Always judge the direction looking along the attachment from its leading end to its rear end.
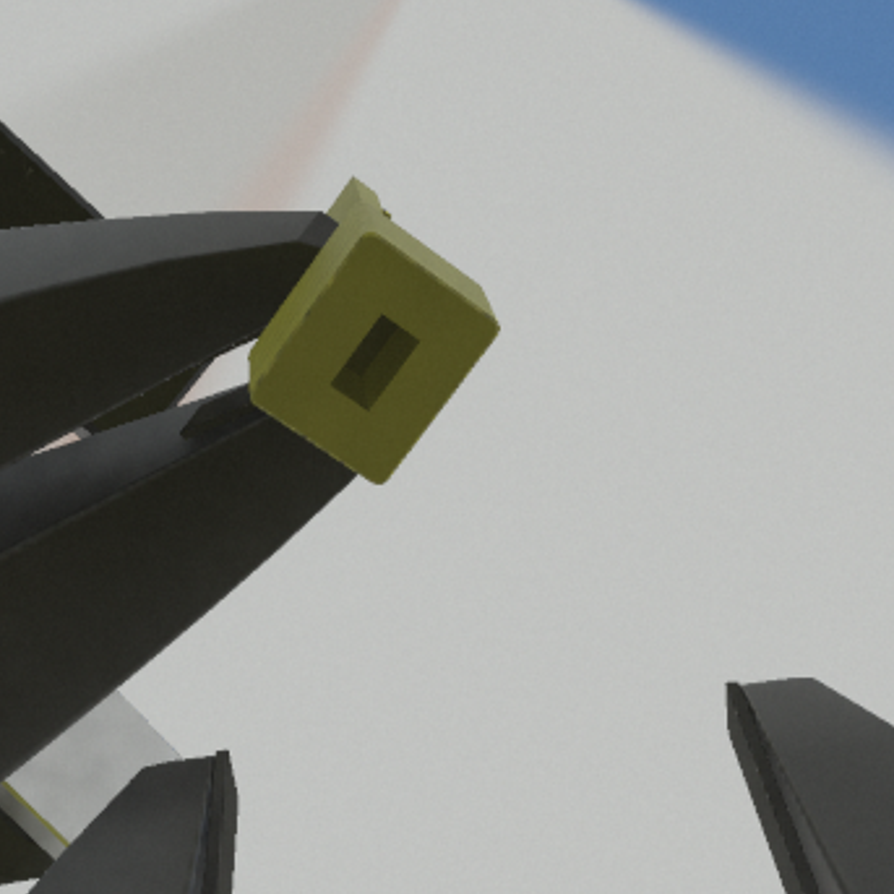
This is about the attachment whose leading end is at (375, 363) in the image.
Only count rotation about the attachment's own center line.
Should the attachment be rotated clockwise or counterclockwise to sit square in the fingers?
Clockwise
